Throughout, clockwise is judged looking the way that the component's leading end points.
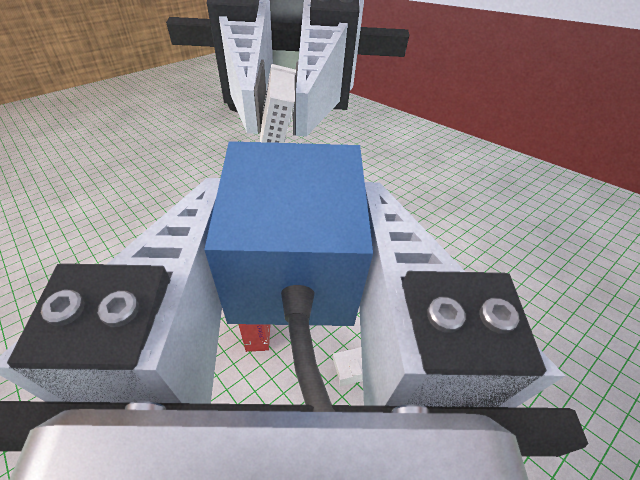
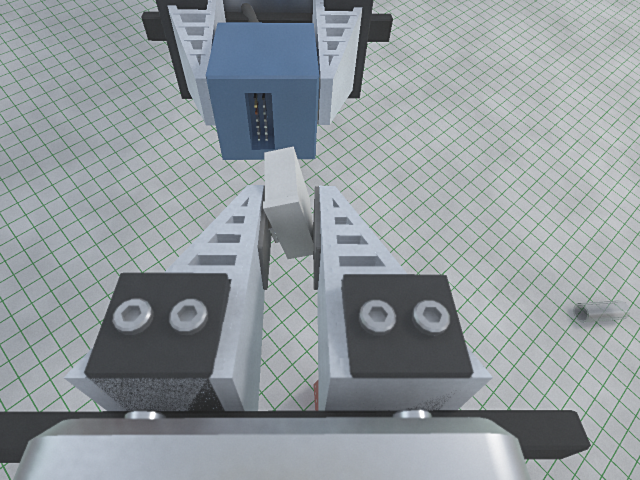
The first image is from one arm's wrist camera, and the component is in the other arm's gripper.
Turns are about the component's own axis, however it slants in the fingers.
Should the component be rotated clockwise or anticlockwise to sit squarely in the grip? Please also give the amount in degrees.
Clockwise, 13°

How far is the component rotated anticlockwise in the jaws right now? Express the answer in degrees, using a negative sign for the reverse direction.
13

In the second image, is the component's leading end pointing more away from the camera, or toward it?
Away
